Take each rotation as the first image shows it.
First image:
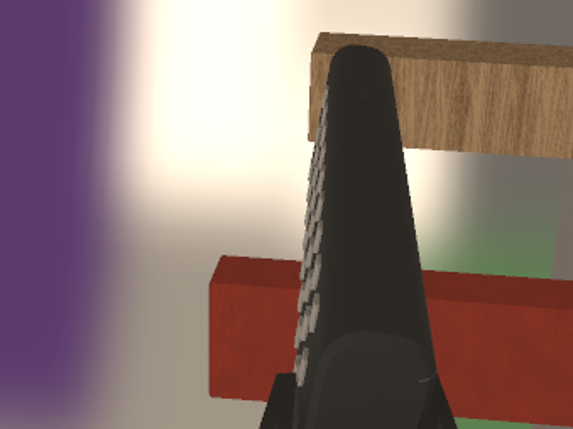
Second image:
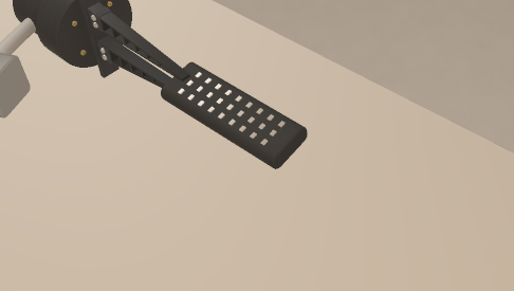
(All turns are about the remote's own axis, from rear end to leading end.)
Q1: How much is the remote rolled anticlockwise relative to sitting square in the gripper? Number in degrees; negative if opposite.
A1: -12

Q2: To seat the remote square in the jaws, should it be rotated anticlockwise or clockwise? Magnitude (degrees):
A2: anticlockwise, 12°
